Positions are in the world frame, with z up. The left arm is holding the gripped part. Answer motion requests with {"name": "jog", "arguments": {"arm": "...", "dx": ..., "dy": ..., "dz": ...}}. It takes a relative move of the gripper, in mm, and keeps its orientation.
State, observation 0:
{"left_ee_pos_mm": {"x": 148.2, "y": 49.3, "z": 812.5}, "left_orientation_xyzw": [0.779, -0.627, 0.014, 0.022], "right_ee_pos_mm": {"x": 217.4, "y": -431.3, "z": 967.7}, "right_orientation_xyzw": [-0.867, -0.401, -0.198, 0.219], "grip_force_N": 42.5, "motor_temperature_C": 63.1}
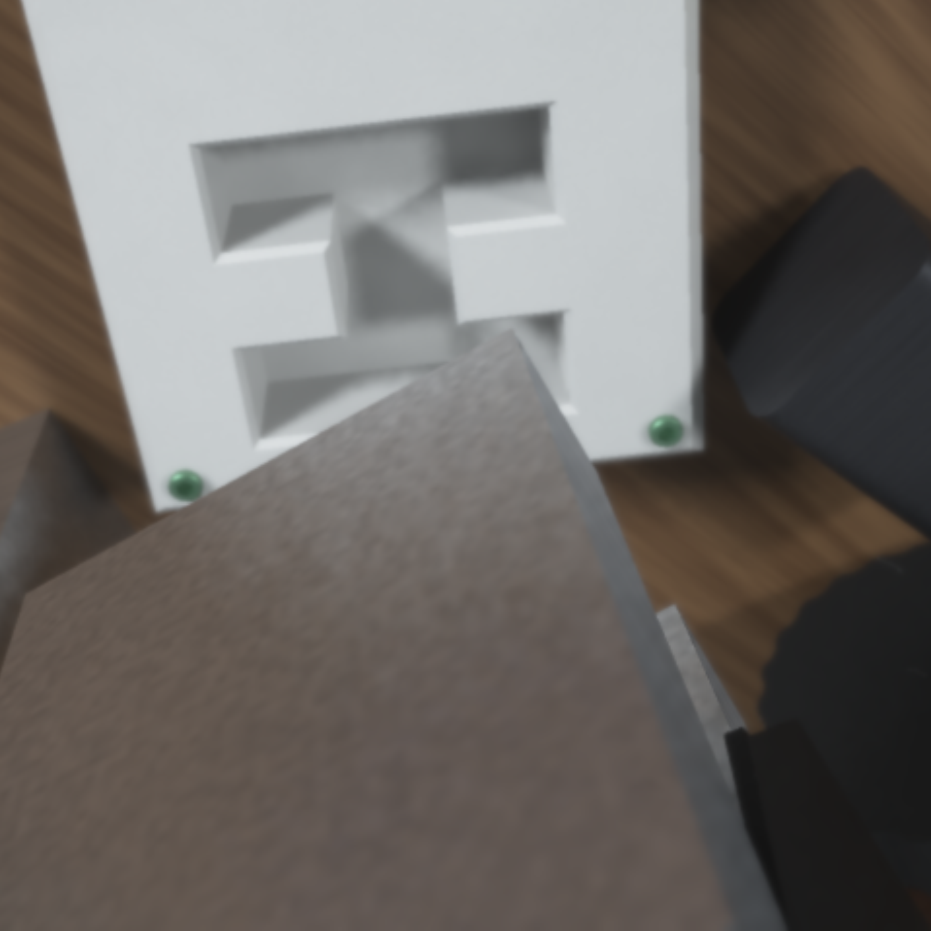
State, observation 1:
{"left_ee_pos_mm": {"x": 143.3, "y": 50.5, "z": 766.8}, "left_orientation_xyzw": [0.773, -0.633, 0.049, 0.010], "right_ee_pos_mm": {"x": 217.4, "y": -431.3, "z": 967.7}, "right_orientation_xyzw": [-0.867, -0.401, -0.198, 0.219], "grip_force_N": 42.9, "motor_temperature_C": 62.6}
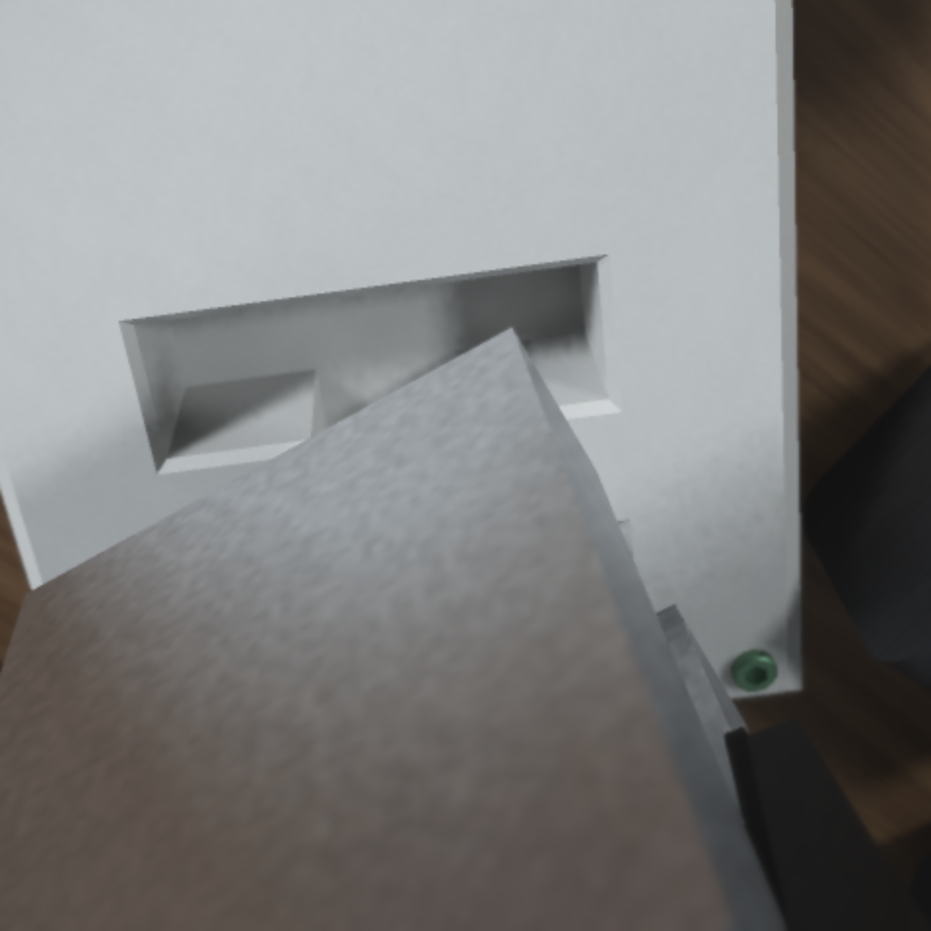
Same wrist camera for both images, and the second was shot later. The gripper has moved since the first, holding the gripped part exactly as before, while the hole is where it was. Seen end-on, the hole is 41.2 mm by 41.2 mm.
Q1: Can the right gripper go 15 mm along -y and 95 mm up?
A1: {"name": "jog", "arguments": {"arm": "right", "dx": 0.0, "dy": -15.0, "dz": 95.0}}
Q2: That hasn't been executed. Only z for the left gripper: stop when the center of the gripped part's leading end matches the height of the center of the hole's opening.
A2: {"name": "jog", "arguments": {"arm": "left", "dx": 0.0, "dy": 0.0, "dz": -24.0}}
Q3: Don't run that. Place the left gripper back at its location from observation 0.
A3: {"name": "jog", "arguments": {"arm": "left", "dx": 4.9, "dy": -1.2, "dz": 45.7}}
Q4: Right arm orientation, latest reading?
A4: [-0.867, -0.401, -0.198, 0.219]
